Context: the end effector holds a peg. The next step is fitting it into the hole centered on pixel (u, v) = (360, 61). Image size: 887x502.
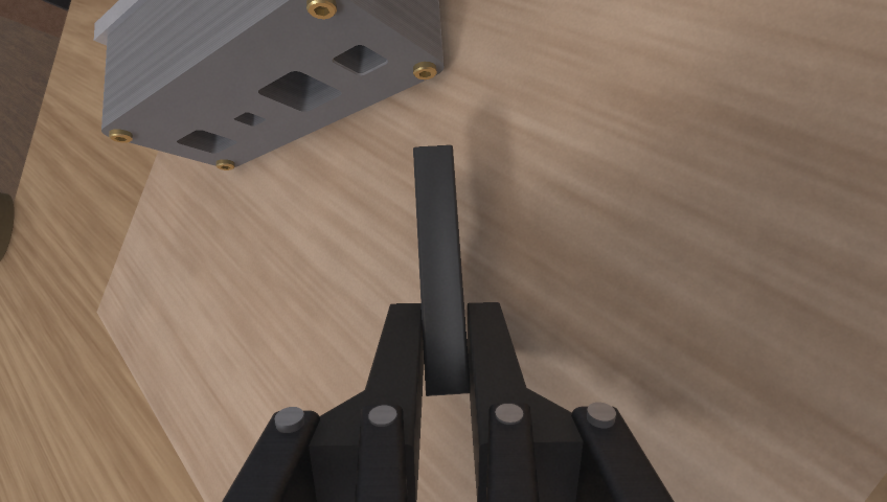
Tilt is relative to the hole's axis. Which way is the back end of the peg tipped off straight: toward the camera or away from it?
The back end is tipped toward the camera.

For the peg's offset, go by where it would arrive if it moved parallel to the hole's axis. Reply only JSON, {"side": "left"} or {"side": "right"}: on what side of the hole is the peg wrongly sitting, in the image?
{"side": "right"}

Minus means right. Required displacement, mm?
17.5 mm

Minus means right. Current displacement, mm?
-17.5 mm

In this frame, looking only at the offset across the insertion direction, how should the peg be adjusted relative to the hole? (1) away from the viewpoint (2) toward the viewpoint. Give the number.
1
